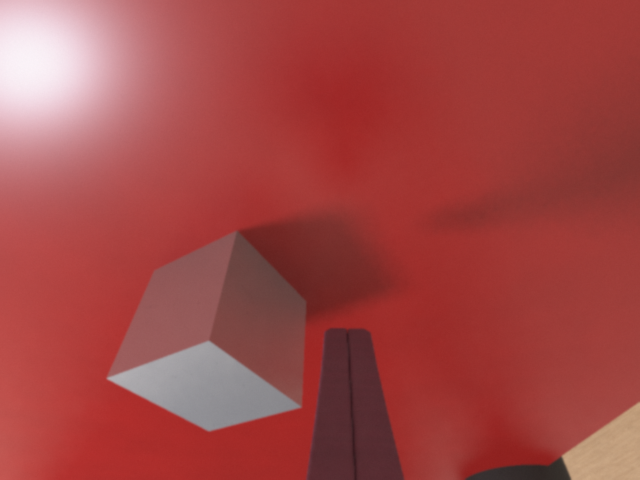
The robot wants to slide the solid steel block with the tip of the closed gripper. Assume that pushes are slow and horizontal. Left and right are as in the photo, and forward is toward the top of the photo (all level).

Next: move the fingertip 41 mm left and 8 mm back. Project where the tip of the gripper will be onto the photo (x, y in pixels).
[213, 344]

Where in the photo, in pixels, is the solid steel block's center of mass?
[222, 333]

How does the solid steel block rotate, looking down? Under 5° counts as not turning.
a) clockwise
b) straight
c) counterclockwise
c

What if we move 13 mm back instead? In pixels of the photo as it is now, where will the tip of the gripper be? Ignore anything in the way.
[345, 355]

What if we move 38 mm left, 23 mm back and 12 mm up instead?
[224, 405]

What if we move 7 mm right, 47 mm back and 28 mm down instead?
[354, 339]

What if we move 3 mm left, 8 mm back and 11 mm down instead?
[335, 318]

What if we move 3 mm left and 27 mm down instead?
[335, 265]

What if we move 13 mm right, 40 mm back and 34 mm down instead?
[368, 318]
